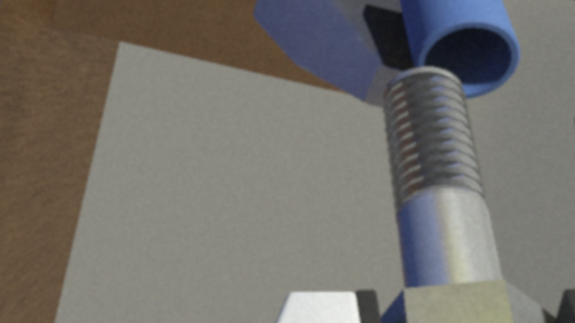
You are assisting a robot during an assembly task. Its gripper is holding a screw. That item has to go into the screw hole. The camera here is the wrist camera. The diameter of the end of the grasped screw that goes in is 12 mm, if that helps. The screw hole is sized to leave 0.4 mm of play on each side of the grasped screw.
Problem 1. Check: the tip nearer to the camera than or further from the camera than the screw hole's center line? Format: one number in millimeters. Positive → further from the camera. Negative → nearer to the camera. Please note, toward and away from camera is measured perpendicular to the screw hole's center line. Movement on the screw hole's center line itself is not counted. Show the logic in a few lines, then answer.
Tip at (422, 93), screw hole at (467, 61)
Gap along the axis ≈ 4.4 mm
Pushed straight in, it lands at (418, 74)
Its miss has a component of 0.2 px further from the camera
Scale that way ≈ 5.1 px/mm
Offset = 0.2 / 5.1 = 0.0 mm
=> 0.0
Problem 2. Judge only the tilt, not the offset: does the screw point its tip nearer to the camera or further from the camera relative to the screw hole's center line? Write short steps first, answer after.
Tip at (422, 93)
30 mm back along its center line: (450, 272)
If it were straight, that would be at (459, 257)
The difference has a component of 14.5 px further from the camera
At about 5.27 px/mm, that's 14.5 / 5.27 = 2.8 mm
Its tail end leans asin(2.8 / 30) = 5° that way, so its tip points nearer to the camera
=> Nearer
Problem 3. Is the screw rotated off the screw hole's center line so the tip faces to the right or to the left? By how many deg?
3° right
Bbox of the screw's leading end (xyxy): [382, 65, 462, 119]
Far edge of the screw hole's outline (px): (475, 93)
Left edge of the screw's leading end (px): (383, 101)
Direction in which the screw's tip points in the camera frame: [0.04, -0.69, 0.72]
